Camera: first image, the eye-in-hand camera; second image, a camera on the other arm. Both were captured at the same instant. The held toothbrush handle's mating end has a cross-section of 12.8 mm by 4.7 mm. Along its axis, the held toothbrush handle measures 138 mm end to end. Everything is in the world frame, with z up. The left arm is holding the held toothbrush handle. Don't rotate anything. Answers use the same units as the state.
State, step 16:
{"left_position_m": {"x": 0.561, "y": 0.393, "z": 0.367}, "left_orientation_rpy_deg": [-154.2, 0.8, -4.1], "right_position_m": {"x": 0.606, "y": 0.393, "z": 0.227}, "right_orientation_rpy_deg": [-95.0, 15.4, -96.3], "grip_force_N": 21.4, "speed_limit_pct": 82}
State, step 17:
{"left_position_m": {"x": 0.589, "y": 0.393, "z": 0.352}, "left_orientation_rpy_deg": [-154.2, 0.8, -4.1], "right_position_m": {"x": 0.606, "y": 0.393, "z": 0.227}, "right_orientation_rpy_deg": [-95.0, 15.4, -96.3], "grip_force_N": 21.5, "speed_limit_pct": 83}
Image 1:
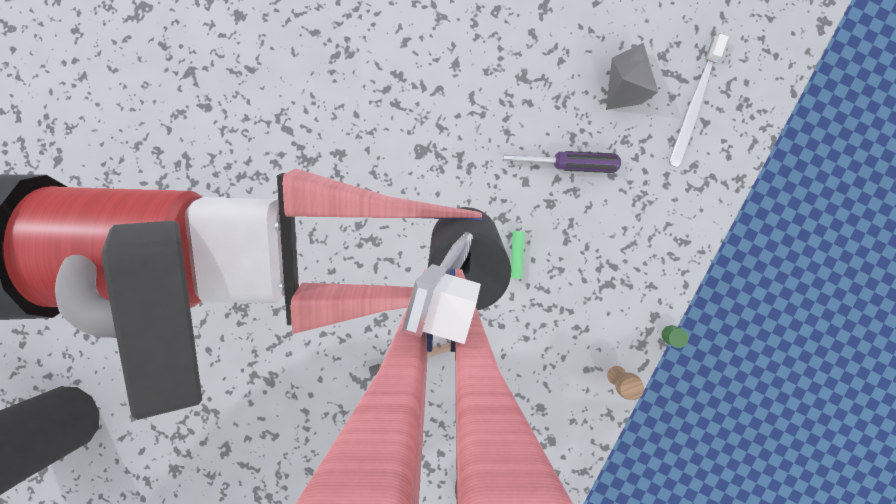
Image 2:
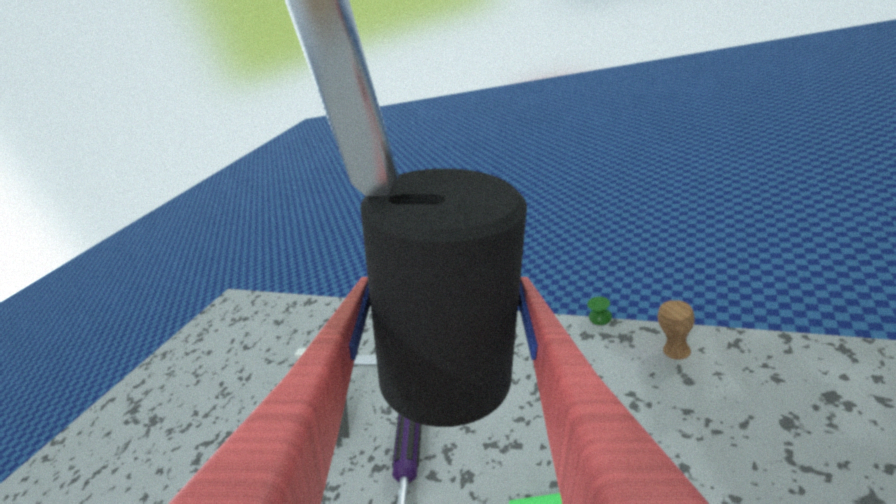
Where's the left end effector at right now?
{"x": 0.589, "y": 0.393, "z": 0.352}
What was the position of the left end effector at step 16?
{"x": 0.561, "y": 0.393, "z": 0.367}
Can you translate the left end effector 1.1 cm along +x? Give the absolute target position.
{"x": 0.600, "y": 0.393, "z": 0.352}
